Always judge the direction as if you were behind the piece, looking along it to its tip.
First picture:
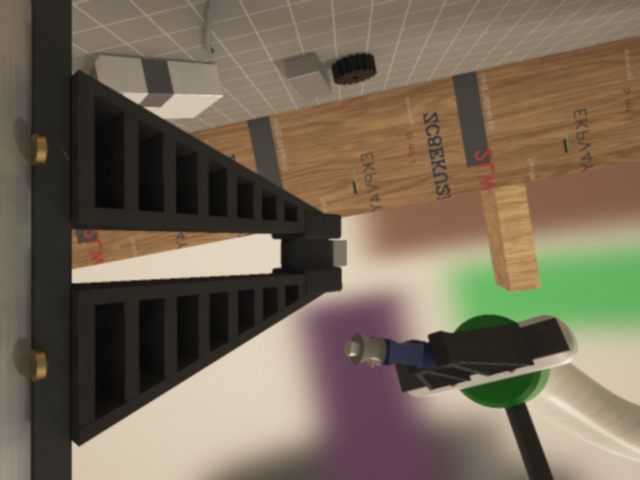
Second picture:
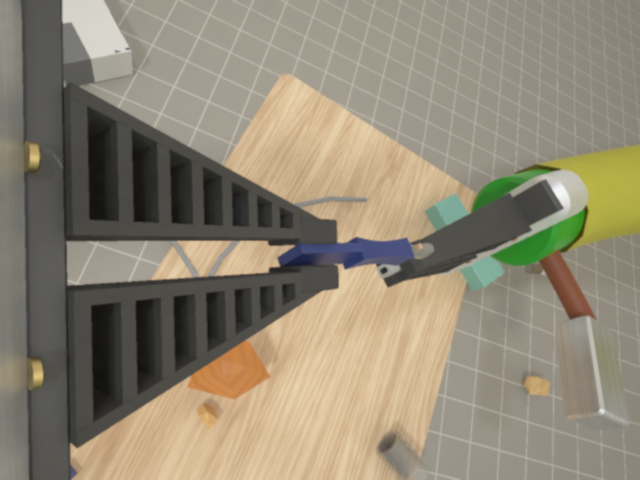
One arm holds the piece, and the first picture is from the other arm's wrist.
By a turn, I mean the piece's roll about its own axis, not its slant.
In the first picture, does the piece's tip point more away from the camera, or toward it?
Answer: Toward
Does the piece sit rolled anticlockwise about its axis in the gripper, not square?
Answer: Yes
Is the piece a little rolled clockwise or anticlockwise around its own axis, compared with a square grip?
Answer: Anticlockwise
